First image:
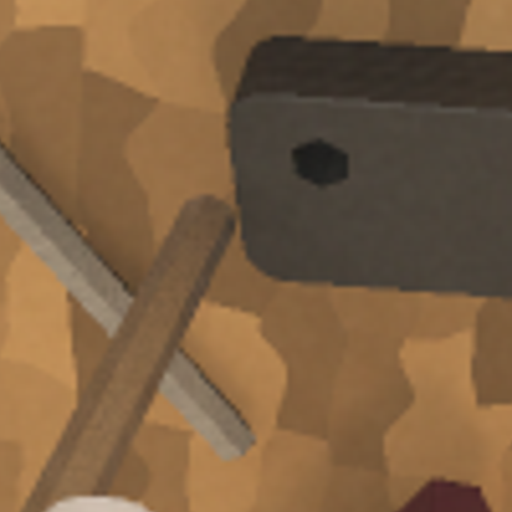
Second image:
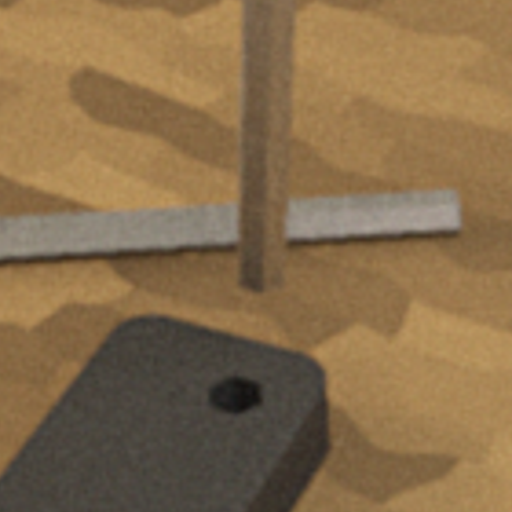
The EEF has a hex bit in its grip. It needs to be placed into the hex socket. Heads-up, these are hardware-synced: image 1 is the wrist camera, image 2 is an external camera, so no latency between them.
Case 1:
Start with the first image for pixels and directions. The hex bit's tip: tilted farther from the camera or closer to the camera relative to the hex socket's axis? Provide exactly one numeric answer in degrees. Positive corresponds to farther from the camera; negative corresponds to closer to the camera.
2
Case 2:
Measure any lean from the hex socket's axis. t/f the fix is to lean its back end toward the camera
false
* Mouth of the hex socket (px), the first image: (320, 163)
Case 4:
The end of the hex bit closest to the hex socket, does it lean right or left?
It leans right.
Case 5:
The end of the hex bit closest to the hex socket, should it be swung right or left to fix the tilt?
It should be swung left.
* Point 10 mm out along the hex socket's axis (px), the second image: (228, 325)
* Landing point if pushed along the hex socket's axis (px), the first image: (227, 164)
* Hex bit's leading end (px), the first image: (211, 213)
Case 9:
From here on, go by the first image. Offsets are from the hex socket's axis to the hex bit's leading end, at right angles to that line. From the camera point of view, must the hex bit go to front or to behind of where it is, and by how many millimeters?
To front, 4.1 mm
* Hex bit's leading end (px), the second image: (260, 281)
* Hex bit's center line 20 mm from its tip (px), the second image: (265, 123)
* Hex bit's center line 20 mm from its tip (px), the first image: (148, 336)
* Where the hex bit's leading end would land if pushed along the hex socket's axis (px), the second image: (265, 337)
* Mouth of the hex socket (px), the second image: (235, 395)
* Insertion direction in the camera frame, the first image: [0.08, -0.71, 0.70]
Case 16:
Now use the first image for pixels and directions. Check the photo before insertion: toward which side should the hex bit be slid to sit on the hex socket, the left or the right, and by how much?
The right, 9.4 mm
